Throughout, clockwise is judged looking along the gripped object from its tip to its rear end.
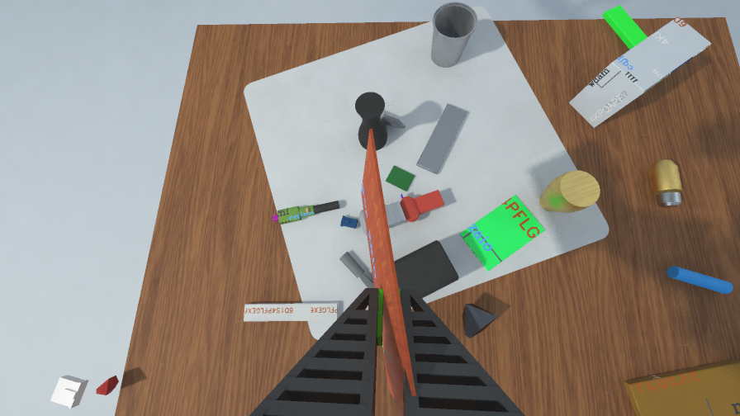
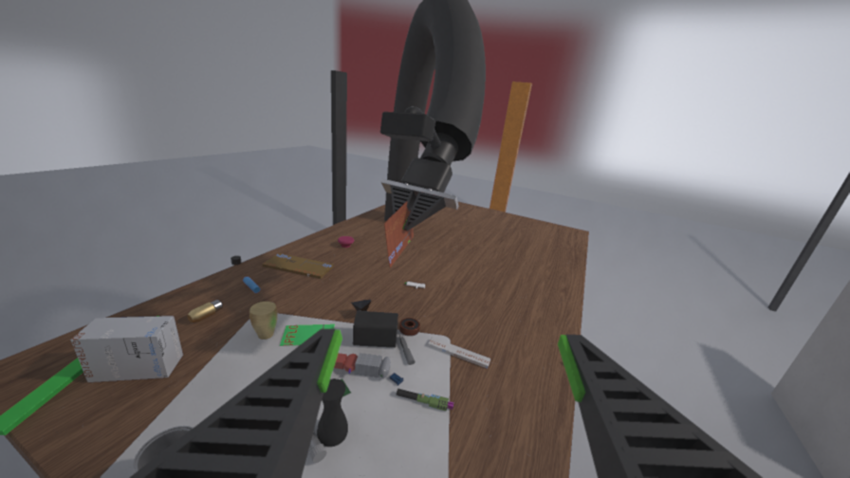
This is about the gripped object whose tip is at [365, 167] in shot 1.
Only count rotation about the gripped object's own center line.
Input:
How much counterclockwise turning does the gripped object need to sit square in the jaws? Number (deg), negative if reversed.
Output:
-8
